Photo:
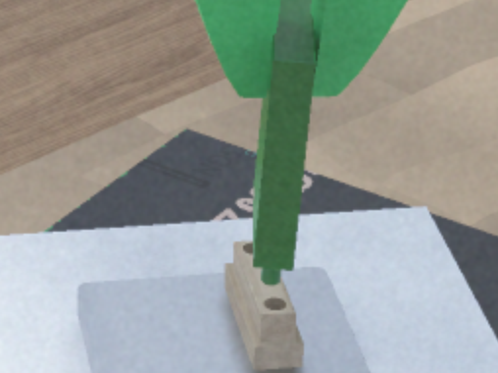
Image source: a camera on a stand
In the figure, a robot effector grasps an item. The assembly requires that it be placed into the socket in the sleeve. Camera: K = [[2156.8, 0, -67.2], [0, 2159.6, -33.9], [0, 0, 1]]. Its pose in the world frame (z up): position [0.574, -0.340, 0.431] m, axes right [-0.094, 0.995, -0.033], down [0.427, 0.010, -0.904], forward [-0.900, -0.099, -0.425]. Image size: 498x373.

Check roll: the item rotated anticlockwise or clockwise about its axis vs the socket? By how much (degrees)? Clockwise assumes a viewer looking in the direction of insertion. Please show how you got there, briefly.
Across its tip, its midline runs from [260, 252] to [279, 254]
Matched to the socket, that would run from [260, 254] to [279, 253]
So it's rolled about 12° clockwise
Final answer: Clockwise, 12°

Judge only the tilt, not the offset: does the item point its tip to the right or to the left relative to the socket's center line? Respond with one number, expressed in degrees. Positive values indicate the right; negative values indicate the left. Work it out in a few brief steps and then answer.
Tip at [270, 253]
50 mm back along its center line: [286, 94]
If it were straight, that would be at [276, 95]
The difference has a component of 10.1 px to the right
At about 3.78 px/mm, that's 10.1 / 3.78 = 2.7 mm
Its top leans asin(2.7 / 50) = 3° that way, so its tip points to the left
Final answer: -3

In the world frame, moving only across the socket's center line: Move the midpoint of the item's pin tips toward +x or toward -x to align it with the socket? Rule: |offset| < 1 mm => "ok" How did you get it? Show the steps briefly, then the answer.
Move to the right ≈ -1.4 mm, along [0.07, 1.00, 0.00]
Move further from the camera ≈ 7.3 mm, along [-1.00, 0.07, 0.00]
x: -1.4 × 0.07 + 7.3 × -1.0 = -7.4 mm
Final answer: -x

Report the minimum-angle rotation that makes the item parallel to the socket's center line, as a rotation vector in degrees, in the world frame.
[3, 1, 0]

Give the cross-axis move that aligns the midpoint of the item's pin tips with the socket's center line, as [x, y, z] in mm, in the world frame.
[-7.4, -0.9, 0.0]

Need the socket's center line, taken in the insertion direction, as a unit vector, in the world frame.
[0.00, 0.00, -1.00]

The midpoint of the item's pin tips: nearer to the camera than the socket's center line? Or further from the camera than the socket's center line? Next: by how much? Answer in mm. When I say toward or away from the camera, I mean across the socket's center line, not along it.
Nearer, 7.3 mm

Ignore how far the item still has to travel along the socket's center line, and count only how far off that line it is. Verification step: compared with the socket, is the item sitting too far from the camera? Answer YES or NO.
NO

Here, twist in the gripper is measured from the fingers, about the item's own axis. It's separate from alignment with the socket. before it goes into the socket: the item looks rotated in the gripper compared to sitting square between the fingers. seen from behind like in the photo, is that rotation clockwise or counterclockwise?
clockwise

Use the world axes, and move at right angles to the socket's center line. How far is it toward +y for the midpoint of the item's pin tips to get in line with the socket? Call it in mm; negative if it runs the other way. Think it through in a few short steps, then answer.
Move to the right ≈ -1.4 mm, along [0.07, 1.00, 0.00]
Move further from the camera ≈ 7.3 mm, along [-1.00, 0.07, 0.00]
y: -1.4 × 1.0 + 7.3 × 0.07 = -0.9 mm
Final answer: -0.9

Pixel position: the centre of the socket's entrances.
[264, 275]

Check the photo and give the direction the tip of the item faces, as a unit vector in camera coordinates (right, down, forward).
[-0.02, 0.91, 0.42]

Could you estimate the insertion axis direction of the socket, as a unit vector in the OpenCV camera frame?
[0.03, 0.90, 0.43]

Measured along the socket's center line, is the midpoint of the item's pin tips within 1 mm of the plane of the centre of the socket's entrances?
No

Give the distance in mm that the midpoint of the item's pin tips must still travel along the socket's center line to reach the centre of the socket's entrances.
12.1 mm

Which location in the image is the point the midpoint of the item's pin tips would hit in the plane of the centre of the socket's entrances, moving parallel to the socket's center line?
[268, 290]

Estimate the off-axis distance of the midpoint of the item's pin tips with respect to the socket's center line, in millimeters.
7.4 mm
